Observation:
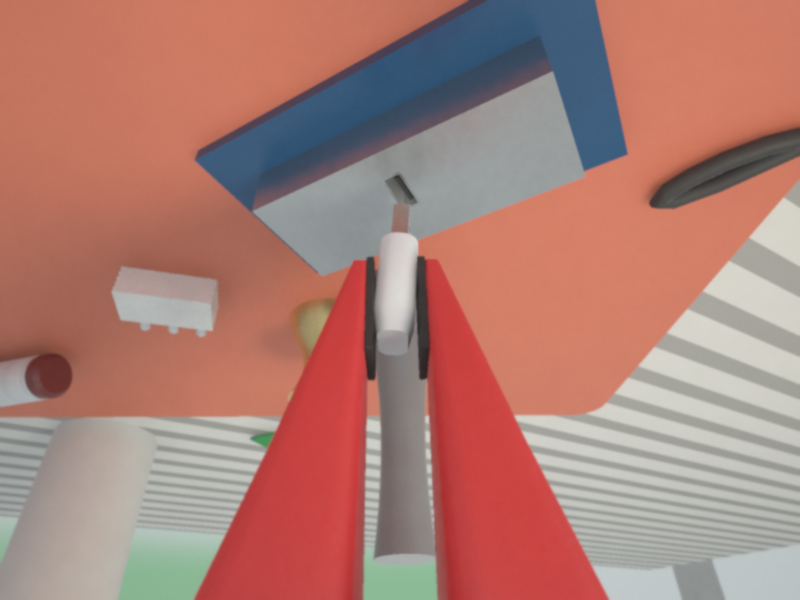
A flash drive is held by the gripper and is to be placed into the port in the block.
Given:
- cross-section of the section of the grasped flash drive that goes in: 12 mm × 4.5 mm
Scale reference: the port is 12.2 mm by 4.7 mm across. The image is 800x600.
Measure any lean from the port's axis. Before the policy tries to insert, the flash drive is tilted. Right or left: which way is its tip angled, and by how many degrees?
Right, 4.3 degrees
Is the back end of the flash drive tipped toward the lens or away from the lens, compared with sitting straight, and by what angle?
Away from the lens, 2.3°
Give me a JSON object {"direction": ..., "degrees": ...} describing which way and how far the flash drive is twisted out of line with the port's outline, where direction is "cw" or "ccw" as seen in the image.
{"direction": "cw", "degrees": 28.5}
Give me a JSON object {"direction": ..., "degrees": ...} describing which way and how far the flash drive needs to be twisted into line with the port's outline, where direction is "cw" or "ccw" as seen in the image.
{"direction": "ccw", "degrees": 28.5}
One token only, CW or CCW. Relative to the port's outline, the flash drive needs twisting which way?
CCW
